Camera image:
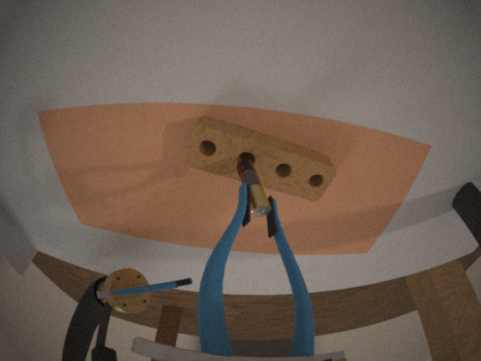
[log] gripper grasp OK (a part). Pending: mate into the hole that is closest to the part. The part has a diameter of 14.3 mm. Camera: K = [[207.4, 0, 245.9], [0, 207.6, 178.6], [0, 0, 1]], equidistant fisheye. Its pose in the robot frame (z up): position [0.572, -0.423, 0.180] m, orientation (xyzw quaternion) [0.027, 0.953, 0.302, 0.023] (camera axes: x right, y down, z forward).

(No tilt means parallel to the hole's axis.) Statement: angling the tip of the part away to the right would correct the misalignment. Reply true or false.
true

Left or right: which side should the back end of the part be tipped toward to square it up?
Left

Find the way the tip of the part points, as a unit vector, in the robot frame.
[0.26, -0.18, -0.95]

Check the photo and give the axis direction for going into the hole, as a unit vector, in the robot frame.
[0.00, 0.00, -1.00]

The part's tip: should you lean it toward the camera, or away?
away

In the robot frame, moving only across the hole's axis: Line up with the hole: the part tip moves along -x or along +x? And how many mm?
1.6 mm -x

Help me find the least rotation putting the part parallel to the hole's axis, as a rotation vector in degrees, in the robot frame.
[10, 15, 0]
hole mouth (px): (246, 159)
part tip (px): (244, 165)
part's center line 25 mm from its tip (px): (252, 186)
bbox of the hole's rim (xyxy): [237, 152, 254, 167]
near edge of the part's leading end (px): (245, 158)
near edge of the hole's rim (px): (246, 152)
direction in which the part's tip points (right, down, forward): [-0.24, -0.68, 0.69]
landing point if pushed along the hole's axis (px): (244, 162)
